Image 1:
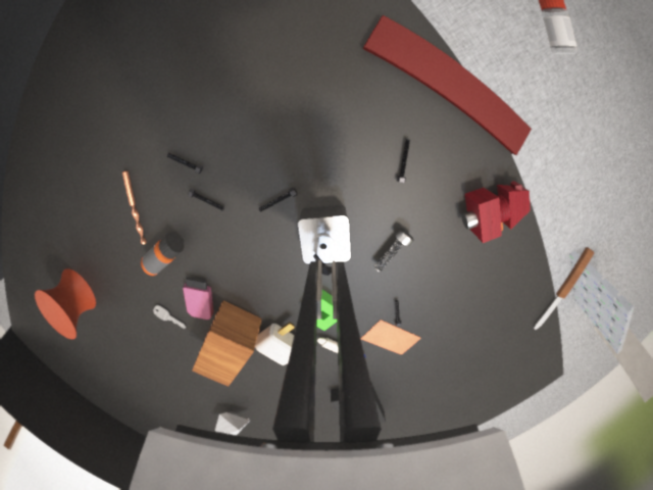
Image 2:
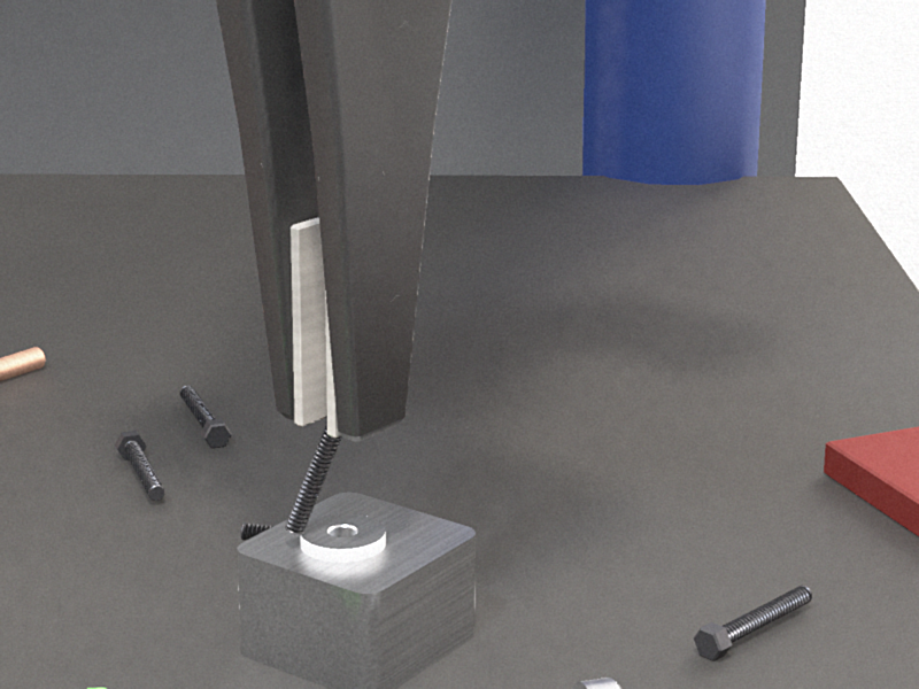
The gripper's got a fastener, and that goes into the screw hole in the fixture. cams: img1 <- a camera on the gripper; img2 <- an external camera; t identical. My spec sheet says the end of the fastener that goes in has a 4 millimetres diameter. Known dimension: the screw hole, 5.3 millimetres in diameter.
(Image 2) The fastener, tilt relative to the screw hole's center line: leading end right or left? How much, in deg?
Left, 21°
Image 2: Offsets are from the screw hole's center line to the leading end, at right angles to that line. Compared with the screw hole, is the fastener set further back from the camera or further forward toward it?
Further forward
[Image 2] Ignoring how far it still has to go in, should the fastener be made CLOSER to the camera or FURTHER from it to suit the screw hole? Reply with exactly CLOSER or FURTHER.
FURTHER
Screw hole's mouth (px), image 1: (323, 246)
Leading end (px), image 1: (315, 256)
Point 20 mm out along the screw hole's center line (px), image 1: (323, 261)
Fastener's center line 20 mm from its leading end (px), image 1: (322, 264)
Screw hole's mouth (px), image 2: (342, 531)
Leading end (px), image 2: (293, 530)
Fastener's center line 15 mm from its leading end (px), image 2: (320, 464)
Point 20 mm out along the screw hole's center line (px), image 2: (341, 436)
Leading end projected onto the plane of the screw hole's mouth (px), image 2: (293, 534)
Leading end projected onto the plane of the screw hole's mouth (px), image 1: (315, 255)
